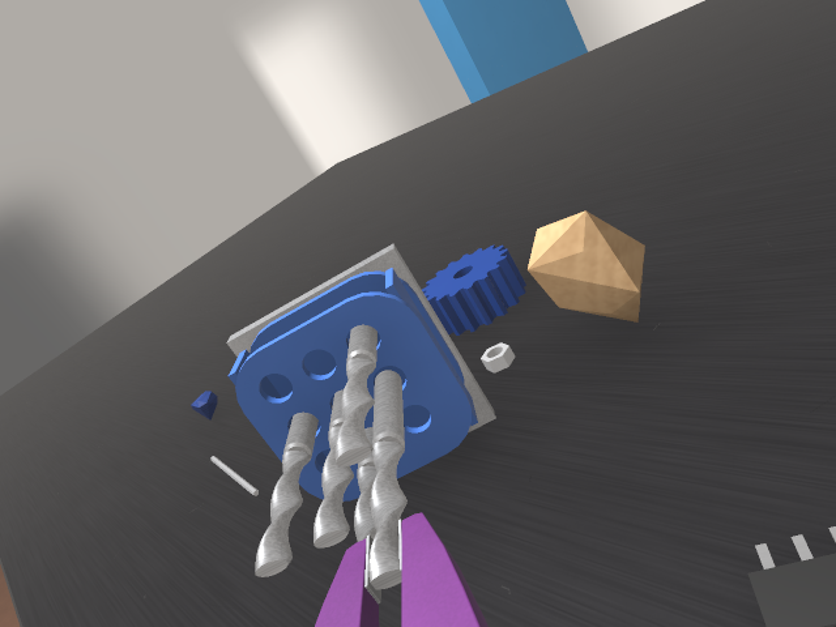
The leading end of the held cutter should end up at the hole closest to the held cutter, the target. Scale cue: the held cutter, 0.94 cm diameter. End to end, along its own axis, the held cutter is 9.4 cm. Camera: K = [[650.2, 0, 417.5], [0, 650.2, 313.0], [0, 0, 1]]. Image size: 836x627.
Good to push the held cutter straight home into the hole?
Yes. It's lined up and straight, so slide it straight in.
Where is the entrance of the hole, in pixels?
(390, 380)
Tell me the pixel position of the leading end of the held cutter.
(388, 381)
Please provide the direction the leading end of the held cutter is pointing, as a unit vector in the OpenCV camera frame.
[-0.05, -0.36, 0.93]
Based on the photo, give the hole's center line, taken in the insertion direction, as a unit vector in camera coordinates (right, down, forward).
[-0.04, -0.36, 0.93]
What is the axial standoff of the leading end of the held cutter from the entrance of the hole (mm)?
1.0
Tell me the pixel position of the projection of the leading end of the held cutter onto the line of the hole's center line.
(390, 382)
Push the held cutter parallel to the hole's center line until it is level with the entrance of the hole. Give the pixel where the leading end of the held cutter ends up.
(388, 379)
